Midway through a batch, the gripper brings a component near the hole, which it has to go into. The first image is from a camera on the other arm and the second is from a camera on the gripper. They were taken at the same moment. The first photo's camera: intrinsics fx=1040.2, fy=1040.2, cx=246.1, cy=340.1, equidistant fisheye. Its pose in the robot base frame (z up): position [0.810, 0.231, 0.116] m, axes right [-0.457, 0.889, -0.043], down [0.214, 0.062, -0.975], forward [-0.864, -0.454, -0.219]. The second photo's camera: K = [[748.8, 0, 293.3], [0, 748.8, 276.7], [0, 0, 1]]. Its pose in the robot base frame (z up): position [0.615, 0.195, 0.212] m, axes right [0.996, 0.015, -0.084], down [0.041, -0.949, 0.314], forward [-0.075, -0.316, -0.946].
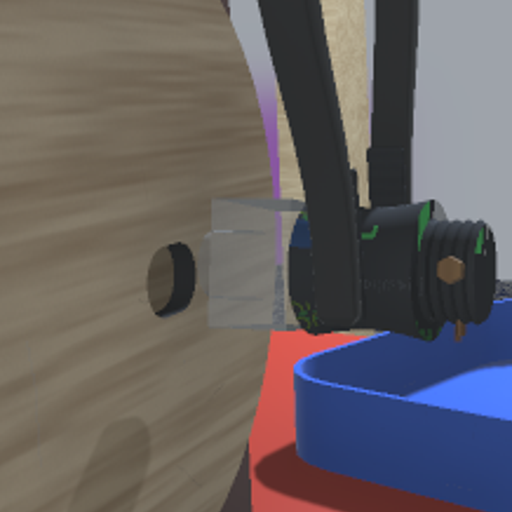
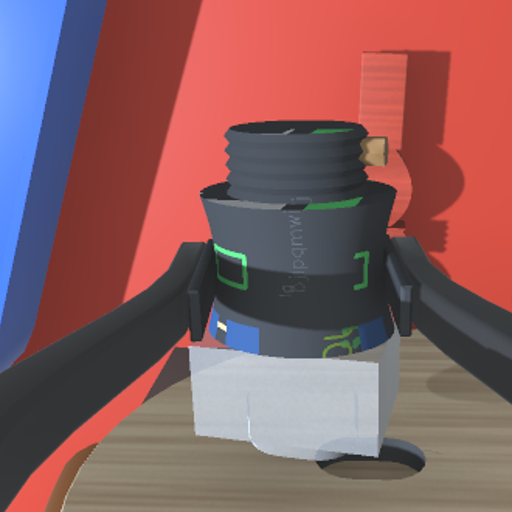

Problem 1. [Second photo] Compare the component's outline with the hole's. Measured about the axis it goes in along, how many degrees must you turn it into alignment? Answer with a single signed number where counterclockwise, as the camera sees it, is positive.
+10.5 degrees
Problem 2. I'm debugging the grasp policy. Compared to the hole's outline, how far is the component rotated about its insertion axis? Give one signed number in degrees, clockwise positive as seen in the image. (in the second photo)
10.5°
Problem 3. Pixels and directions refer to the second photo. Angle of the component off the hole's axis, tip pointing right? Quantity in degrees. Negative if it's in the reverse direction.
0.0
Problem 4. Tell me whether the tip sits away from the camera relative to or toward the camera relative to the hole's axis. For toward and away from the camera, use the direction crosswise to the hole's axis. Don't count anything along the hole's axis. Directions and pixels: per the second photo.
Toward
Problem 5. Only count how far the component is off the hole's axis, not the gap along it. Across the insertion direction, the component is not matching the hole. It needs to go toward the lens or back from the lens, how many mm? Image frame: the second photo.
Back from the lens, 1 mm.
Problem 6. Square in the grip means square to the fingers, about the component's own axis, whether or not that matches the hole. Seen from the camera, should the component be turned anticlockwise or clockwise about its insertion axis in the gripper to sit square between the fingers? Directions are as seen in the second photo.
Anticlockwise
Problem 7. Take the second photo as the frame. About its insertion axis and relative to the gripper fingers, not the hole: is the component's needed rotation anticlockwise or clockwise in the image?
anticlockwise
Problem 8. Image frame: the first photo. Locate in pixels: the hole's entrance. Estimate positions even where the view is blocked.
[172, 279]
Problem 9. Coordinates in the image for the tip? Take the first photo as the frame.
[218, 264]
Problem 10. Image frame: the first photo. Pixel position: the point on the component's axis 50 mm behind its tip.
[435, 270]
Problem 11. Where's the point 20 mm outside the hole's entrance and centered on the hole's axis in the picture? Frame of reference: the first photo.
[256, 282]
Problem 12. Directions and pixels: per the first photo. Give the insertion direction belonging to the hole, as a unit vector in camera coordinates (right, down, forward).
[-0.91, -0.05, 0.42]
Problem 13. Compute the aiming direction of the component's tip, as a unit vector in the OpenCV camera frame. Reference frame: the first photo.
[-0.91, -0.05, 0.42]
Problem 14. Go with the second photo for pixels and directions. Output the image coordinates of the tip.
[303, 438]
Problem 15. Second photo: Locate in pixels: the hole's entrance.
[370, 457]
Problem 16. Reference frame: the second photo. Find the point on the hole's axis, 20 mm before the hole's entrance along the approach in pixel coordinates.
[370, 366]
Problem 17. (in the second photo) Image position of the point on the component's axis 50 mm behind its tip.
[297, 188]
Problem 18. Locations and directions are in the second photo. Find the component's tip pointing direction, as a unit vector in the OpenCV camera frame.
[0.03, 0.95, 0.31]
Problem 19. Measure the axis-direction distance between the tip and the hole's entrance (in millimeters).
5 mm
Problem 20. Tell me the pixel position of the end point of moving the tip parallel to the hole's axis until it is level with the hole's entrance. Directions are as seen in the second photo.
[303, 459]
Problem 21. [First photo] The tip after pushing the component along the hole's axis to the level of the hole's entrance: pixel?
[200, 264]
